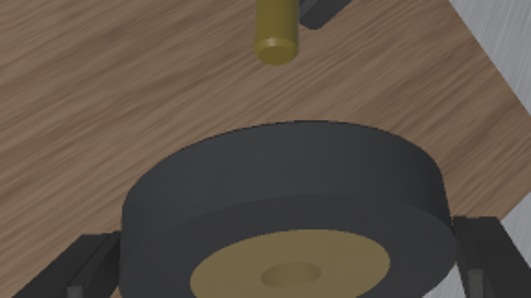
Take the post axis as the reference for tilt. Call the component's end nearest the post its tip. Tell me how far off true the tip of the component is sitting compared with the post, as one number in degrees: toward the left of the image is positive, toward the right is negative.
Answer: 6°
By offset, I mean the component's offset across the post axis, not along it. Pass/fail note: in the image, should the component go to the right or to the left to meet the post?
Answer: To the left
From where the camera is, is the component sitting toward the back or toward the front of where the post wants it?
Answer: front
